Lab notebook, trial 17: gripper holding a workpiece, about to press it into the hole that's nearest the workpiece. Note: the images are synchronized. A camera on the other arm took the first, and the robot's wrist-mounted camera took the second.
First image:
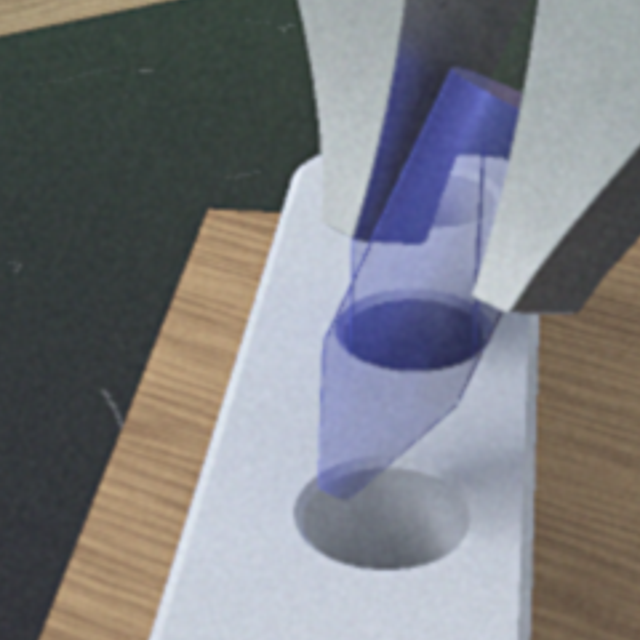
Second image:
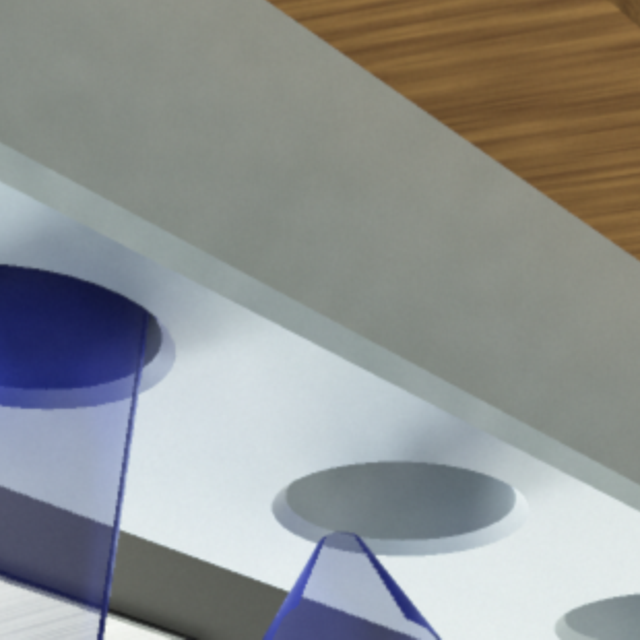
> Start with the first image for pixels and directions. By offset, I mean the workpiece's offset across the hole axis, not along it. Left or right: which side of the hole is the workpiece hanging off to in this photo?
left
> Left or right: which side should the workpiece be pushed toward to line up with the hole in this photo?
right
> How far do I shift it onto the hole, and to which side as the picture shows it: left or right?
7.0 mm to the right
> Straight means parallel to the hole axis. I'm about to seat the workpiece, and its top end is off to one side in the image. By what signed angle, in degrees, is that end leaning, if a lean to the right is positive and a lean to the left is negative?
24°
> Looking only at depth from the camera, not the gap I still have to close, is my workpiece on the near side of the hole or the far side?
It's on the far side.
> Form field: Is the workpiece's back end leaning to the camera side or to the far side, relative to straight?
The back end leans 16° to the far side.
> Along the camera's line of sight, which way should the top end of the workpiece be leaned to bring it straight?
Toward the camera
